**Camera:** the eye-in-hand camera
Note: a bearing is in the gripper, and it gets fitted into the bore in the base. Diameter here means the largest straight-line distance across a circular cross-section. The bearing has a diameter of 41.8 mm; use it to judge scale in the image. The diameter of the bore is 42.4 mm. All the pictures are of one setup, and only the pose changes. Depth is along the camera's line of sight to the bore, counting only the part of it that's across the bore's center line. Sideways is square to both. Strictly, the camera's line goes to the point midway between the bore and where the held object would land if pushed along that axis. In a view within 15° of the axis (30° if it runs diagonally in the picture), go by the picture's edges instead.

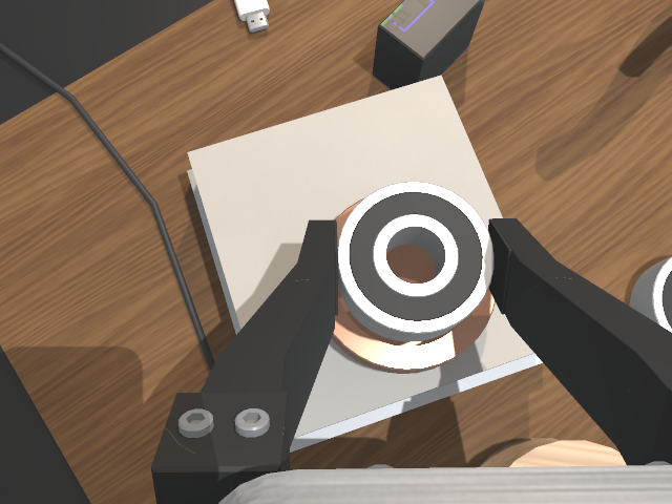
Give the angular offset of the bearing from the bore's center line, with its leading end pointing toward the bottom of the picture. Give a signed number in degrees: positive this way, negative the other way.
0

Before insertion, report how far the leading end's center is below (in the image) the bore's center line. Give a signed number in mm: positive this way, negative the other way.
-0.1

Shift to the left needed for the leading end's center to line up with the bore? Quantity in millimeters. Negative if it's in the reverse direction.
0.0

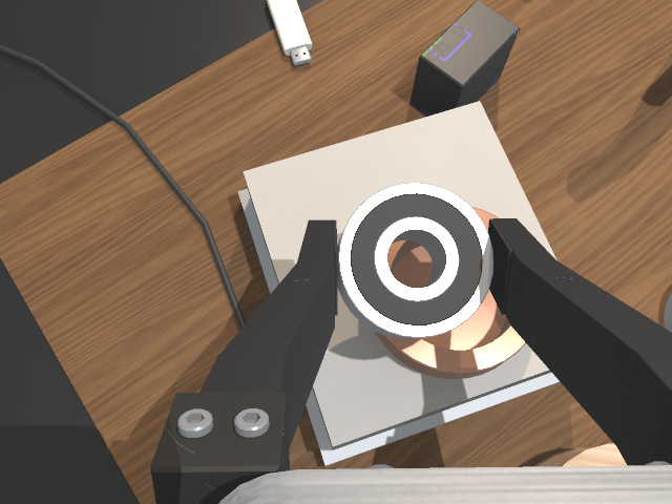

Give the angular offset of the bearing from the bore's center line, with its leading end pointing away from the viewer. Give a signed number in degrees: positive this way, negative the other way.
+9

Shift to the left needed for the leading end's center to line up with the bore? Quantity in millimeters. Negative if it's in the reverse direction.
-15.8

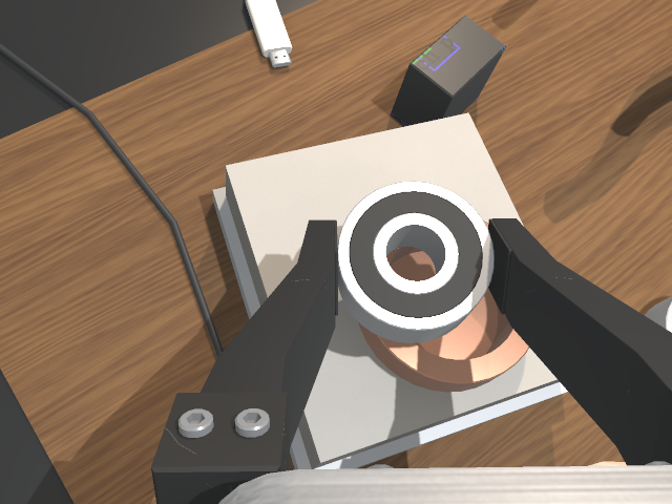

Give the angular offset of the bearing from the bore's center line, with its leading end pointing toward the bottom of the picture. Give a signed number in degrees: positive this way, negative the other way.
-5

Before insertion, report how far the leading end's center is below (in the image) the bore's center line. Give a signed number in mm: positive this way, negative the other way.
-2.3

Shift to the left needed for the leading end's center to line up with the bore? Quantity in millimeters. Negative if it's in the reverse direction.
-15.9

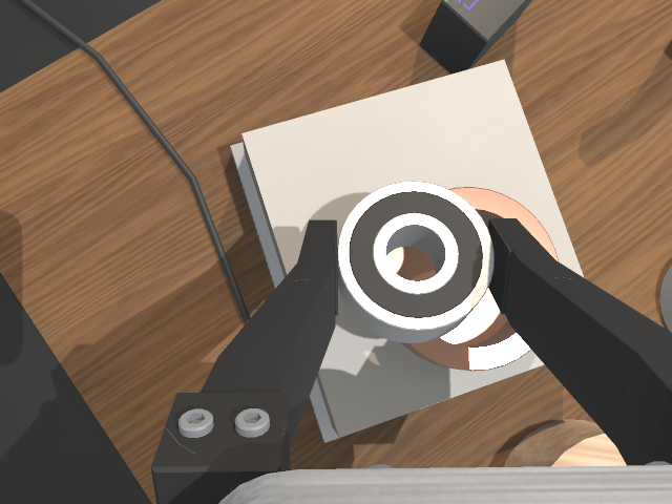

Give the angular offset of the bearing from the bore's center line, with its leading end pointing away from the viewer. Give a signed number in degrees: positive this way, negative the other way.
+1

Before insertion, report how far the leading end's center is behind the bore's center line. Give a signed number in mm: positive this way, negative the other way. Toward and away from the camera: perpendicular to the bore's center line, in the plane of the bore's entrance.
-19.6

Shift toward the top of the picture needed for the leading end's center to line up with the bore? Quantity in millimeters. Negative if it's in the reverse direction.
-8.0

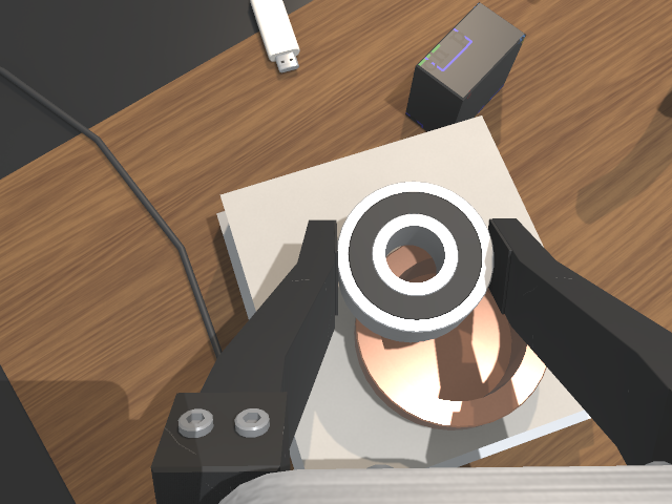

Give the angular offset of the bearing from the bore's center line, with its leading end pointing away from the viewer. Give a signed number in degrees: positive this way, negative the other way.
+3

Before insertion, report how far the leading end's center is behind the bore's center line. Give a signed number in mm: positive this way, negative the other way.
+7.2

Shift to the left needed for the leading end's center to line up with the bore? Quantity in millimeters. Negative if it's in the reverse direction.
-18.9

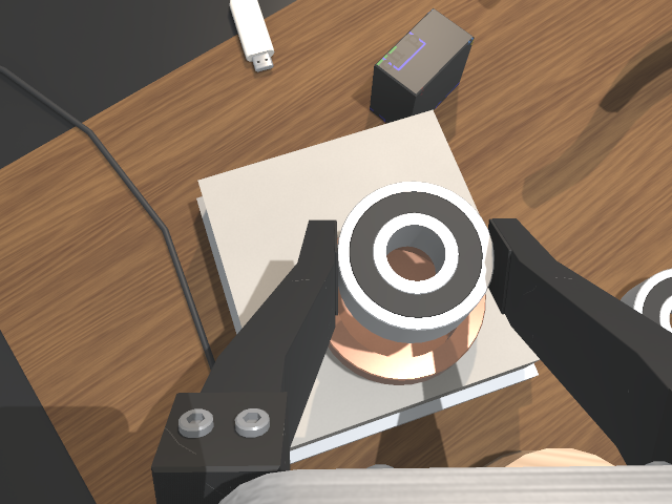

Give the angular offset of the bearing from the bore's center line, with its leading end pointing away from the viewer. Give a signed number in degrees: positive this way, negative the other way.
0

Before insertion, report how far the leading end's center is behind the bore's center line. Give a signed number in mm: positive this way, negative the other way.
0.0

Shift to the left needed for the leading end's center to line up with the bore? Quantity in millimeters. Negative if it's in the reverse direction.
0.0

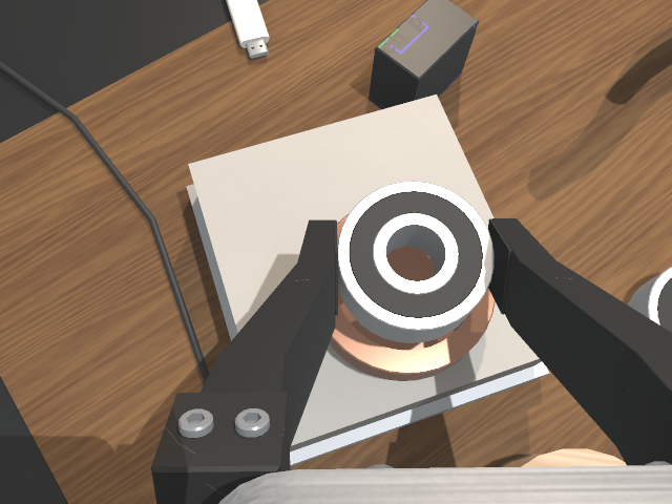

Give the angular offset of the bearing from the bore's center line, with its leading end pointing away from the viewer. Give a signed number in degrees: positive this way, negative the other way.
+2

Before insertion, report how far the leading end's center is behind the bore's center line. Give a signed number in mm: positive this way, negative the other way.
0.0

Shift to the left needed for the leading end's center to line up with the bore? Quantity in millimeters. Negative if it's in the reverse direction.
0.0
